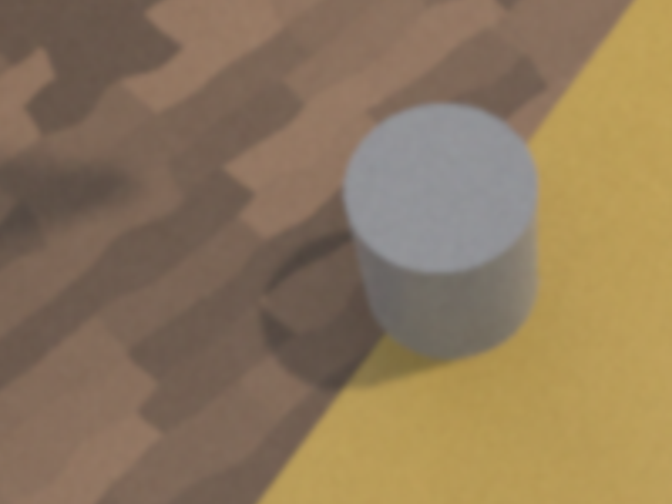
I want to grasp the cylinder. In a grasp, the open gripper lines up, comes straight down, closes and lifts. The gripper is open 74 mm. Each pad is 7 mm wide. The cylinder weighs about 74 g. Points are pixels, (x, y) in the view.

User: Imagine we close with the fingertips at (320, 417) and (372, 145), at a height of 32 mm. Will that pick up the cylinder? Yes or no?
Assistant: No
